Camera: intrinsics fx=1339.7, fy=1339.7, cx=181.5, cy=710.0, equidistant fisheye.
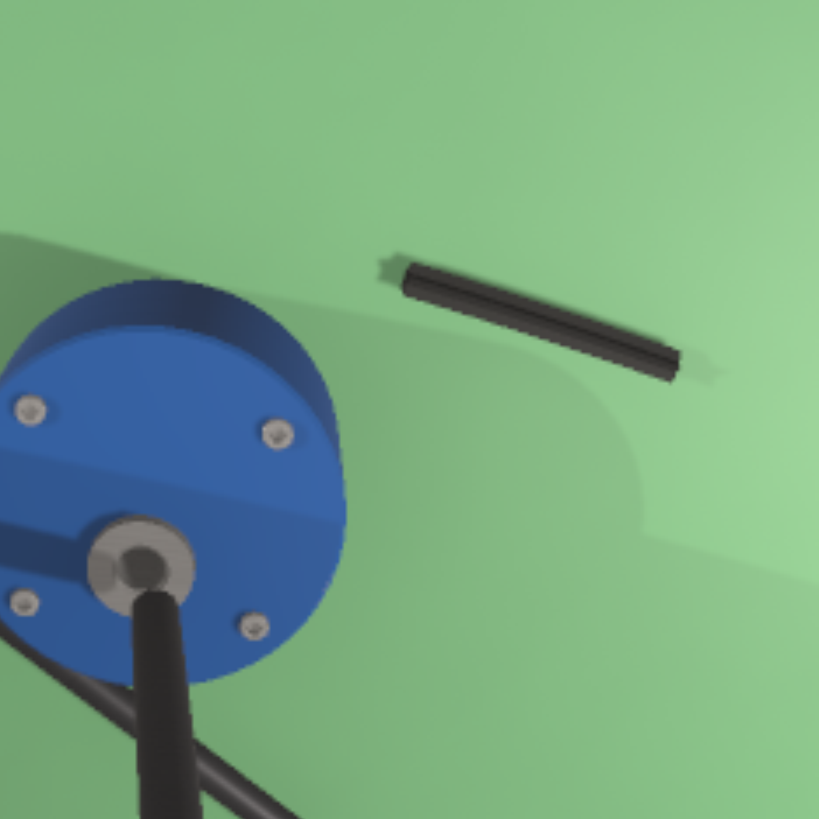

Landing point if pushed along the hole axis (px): (160, 583)
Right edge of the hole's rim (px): (164, 575)
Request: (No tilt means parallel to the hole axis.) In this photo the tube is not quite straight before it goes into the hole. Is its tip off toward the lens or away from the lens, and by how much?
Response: Away from the lens, 4°
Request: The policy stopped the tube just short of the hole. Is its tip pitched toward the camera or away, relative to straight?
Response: Its tip is pitched away from the camera.
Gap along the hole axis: 11.9 mm
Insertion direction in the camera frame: [0.07, -0.53, 0.85]
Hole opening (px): (140, 571)
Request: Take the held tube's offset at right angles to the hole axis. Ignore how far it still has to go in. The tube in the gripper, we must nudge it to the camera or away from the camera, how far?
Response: To the camera, 1.8 mm.
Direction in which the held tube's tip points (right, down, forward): [-0.05, -0.49, 0.87]
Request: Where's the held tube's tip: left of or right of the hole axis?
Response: Right
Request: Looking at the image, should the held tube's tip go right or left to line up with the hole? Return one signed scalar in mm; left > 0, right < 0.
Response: 4.3
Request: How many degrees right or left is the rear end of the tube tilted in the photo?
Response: 6° right.
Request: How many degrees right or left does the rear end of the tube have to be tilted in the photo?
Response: 6° left.
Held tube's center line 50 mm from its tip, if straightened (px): (128, 758)
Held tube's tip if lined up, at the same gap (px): (134, 598)
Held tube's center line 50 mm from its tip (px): (165, 746)
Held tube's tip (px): (155, 611)
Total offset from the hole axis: 4.7 mm
